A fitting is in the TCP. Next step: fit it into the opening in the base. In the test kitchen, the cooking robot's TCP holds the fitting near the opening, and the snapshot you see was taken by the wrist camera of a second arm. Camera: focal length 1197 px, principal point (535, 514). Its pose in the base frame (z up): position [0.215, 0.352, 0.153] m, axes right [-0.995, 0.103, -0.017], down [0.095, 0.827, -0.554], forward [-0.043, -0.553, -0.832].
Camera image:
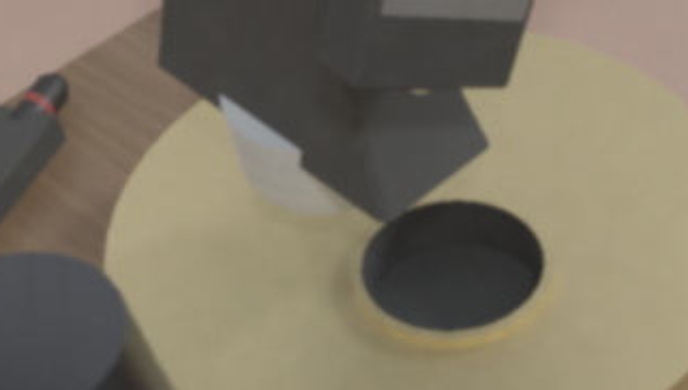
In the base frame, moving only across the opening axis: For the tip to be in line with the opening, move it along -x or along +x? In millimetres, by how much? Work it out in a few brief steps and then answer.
Move right ≈ 16.7 mm, along [-1.00, -0.07, 0.00]
Move farther from the camera ≈ -15.9 mm, along [0.07, -1.00, 0.00]
x: 16.7 × -1.0 + -15.9 × 0.07 = -17.8 mm
So: -x, 17.8 mm

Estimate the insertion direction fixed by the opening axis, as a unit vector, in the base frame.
[0.00, 0.00, -1.00]

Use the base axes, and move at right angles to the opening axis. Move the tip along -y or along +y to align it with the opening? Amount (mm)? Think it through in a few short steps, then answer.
Move right ≈ 16.7 mm, along [-1.00, -0.07, 0.00]
Move farther from the camera ≈ -15.9 mm, along [0.07, -1.00, 0.00]
y: 16.7 × -0.07 + -15.9 × -1.0 = 14.7 mm
So: +y, 14.7 mm

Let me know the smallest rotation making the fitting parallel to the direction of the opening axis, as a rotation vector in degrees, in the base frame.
[2, -1, 0]

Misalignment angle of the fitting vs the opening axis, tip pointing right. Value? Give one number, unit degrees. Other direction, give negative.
1

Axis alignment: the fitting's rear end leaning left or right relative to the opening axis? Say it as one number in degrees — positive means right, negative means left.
-1

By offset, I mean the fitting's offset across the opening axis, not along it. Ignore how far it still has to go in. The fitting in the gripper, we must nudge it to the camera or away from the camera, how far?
To the camera, 15.9 mm.

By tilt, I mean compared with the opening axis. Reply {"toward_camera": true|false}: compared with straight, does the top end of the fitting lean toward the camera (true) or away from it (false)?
{"toward_camera": true}

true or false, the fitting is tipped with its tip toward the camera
false

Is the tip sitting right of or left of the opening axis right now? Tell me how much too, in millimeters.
Left, 16.7 mm
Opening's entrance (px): (452, 262)
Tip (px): (329, 153)
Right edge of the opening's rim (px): (543, 250)
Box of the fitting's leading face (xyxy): [245, 97, 413, 214]
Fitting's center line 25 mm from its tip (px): (298, 16)
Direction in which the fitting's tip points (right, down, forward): [0.03, 0.52, 0.86]
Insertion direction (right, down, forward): [0.02, 0.55, 0.83]
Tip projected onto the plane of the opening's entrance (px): (340, 209)
